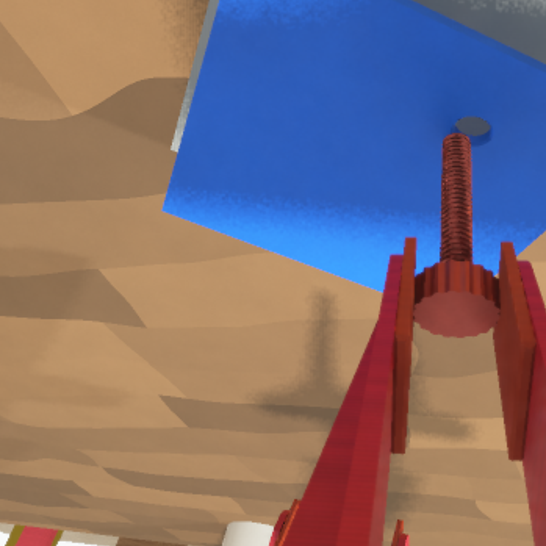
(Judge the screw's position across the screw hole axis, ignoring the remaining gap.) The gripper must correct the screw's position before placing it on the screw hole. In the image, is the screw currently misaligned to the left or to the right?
To the left
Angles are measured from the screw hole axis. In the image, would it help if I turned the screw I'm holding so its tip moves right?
Yes
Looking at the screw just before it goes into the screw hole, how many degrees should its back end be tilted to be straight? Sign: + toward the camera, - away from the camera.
-2°
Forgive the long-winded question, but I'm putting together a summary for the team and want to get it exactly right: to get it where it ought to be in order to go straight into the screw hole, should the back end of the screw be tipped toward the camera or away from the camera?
Away
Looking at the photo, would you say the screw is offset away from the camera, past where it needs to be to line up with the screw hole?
Yes
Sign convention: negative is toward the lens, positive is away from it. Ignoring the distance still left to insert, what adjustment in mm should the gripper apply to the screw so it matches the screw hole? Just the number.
-3
